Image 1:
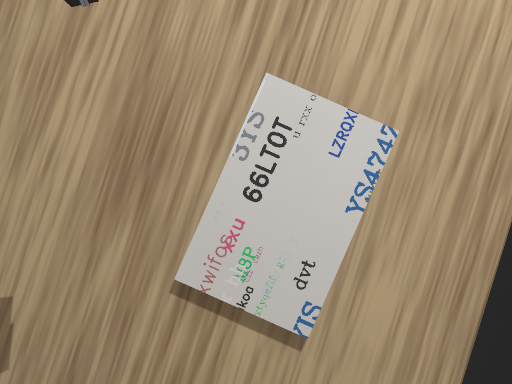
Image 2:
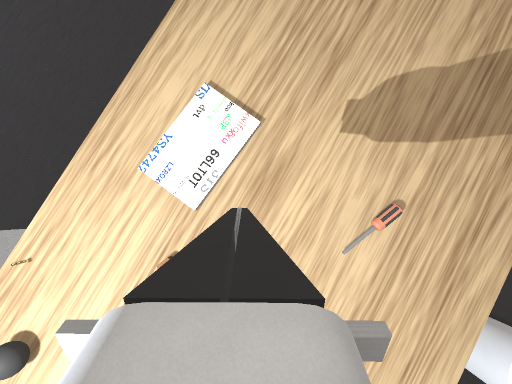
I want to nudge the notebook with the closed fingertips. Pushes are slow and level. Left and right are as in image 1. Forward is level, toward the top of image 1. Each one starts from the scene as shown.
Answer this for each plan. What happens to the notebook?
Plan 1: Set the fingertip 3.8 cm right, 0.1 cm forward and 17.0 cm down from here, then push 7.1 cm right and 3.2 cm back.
It slides, and turns clockwise by about 30° (seen from above).
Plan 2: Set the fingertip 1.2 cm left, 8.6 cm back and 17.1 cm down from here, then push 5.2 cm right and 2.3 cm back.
It slides, and turns counterclockwise by about 15° (seen from above).
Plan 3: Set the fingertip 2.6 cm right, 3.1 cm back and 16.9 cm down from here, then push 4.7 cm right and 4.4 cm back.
It slides along with almost no turn.
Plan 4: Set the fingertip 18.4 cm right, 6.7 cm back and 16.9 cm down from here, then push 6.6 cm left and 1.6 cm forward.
It slides, and turns counterclockwise by about 20° (seen from above).
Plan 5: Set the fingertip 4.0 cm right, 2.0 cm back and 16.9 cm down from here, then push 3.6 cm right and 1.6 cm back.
It slides, and turns clockwise by about 15° (seen from above).
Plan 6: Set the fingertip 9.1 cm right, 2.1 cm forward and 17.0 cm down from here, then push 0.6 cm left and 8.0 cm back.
It slides along with almost no turn.
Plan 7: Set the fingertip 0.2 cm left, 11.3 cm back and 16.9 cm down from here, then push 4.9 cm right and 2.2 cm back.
It slides, and turns counterclockwise by about 20° (seen from above).
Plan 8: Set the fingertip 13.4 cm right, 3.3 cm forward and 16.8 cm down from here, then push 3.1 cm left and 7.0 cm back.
It slides along with almost no turn.
